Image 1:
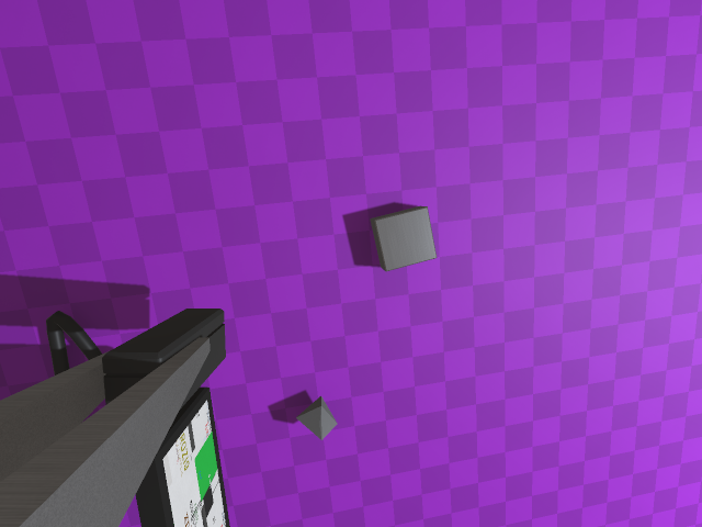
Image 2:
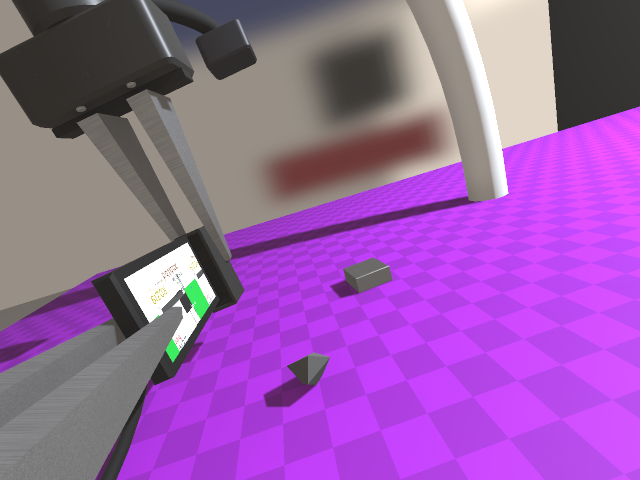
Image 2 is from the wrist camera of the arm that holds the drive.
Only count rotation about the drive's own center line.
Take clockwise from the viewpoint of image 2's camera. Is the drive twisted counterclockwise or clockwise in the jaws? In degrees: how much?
Counterclockwise, 23°
